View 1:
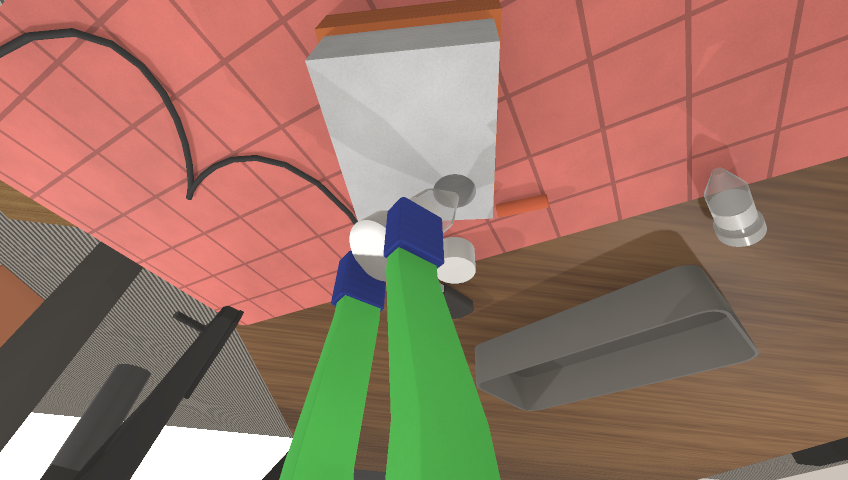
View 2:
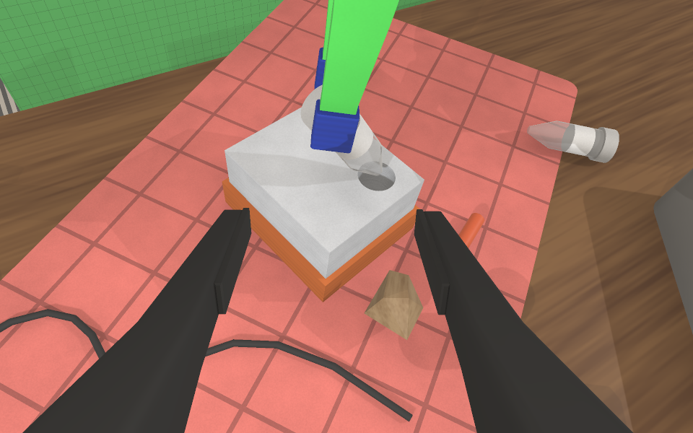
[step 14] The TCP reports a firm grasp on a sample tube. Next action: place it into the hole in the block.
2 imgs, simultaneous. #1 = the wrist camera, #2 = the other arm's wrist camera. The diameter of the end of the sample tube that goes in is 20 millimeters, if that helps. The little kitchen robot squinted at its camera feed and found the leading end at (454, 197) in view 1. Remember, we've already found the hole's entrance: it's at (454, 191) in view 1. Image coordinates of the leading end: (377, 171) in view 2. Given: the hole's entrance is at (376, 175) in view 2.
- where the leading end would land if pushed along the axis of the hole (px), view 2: (376, 176)
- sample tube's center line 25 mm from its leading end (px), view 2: (357, 146)

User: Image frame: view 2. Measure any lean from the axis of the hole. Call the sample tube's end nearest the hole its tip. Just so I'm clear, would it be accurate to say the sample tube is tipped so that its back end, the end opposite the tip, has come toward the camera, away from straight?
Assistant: Yes

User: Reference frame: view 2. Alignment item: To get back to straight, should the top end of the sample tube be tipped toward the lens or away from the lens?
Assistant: The top end should be tipped 15° away from the lens.
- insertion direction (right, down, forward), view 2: [-0.10, 0.56, 0.82]
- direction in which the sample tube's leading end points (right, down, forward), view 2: [0.45, 0.41, 0.79]
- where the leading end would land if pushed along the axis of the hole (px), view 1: (454, 192)
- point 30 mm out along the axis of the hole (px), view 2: (386, 136)
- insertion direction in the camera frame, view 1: [0.06, -0.72, 0.69]

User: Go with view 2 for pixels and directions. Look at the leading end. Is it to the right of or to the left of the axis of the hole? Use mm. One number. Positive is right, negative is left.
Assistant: 0.0

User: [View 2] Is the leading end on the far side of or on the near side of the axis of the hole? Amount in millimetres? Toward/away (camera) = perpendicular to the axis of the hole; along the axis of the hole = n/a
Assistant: near side, 0.2 mm
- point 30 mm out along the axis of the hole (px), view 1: (454, 236)

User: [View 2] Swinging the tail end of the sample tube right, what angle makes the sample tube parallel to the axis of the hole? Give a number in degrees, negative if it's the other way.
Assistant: +30
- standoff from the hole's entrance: 3.8 mm

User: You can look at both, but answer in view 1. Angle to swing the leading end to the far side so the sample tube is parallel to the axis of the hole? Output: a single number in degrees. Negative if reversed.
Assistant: -19

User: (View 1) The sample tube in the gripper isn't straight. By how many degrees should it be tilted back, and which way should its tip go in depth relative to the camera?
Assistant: 19°, tip toward the camera

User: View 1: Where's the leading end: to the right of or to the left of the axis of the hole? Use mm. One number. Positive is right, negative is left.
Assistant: -0.1
